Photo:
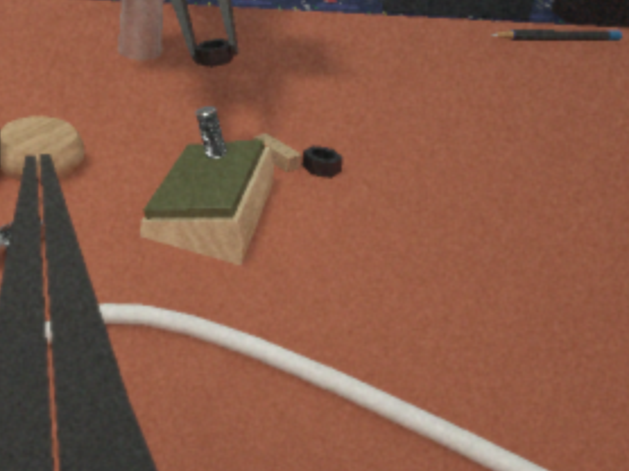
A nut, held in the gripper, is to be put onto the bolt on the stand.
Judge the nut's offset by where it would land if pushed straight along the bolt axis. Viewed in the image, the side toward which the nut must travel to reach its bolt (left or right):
Left
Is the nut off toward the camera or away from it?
away
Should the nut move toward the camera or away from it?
toward
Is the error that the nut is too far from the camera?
Yes
